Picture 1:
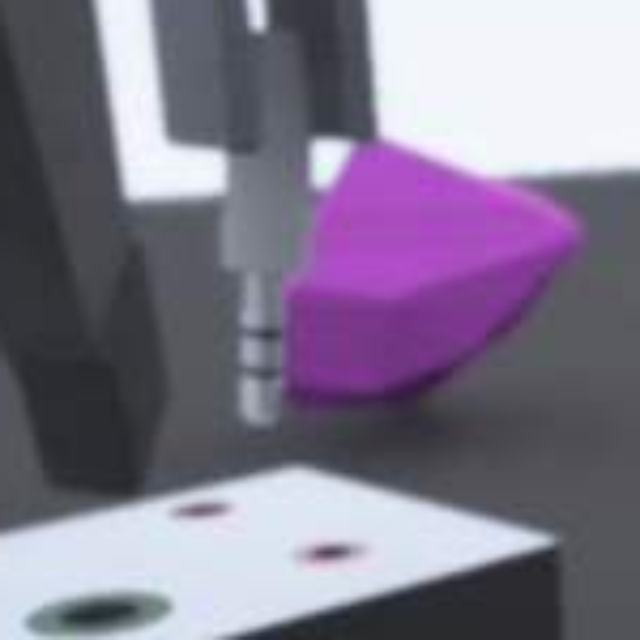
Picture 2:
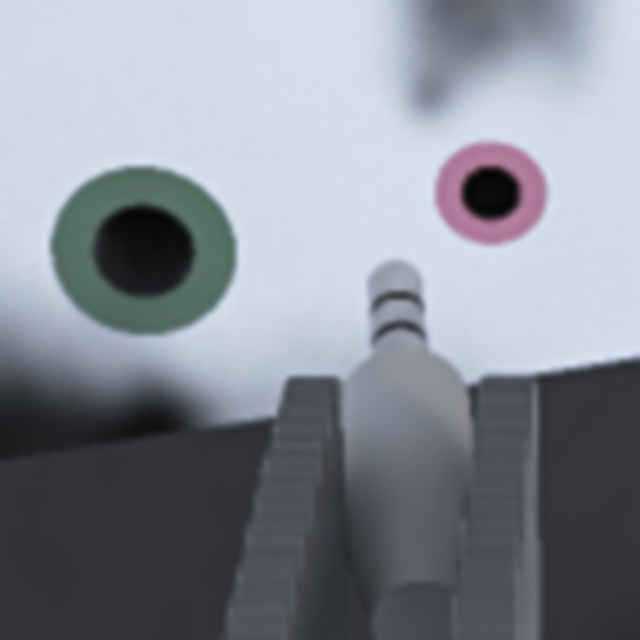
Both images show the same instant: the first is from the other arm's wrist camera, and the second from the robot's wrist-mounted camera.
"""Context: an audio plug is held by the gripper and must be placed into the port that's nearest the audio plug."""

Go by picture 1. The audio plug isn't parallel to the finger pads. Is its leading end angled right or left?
left
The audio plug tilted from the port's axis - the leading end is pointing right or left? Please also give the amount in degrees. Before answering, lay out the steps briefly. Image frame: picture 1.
Leading end at (260, 420)
30 mm back along its center line: (272, 81)
If it were straight, that would be at (223, 80)
The difference has a component of 48.2 px right
At about 11.64 px/mm, that's 48.2 / 11.64 = 4.1 mm
Its tail end leans asin(4.1 / 30) = 8° that way, so its leading end points left
Answer: 8 deg left
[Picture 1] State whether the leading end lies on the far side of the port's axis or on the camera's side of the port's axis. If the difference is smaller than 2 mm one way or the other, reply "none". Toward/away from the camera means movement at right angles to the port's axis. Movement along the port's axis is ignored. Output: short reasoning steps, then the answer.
Picture 1: leading end at (260, 420), port at (330, 552)
Picture 2: leading end at (394, 279), port at (491, 193)
Let g be the gap along the axis, d the offset away from picture 1's camera, and s the offset to the right in picture 1
s ≈ -5.3 mm
In picture 1 it looks 12.7 mm out along the axis: 0.96 g + 0.27 d = 12.7
In picture 2 it looks 6.0 mm out along the axis: 0.44 g - 0.87 d + 0.21 s = 6.0
Solving: g = 13.6 mm, d = -1.3 mm
Answer: none
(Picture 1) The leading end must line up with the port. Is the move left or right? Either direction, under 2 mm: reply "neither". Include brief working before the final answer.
Leading end at (260, 420), port at (330, 552)
Gap along the axis ≈ 13.6 mm
Pushed straight in, it lands at (275, 561)
Its miss has a component of 56.1 px left
Scale that way ≈ 10.63 px/mm
Offset = 56.1 / 10.63 = 5.3 mm
Answer: right
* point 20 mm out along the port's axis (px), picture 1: (310, 344)
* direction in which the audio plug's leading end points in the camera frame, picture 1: [-0.09, 0.94, 0.32]
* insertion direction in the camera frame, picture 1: [0.05, 0.94, 0.33]
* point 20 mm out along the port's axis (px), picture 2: (473, 337)
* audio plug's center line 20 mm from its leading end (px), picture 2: (407, 462)
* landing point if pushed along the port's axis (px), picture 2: (411, 184)
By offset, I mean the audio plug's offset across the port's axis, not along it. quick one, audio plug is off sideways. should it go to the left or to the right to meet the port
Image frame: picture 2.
to the right
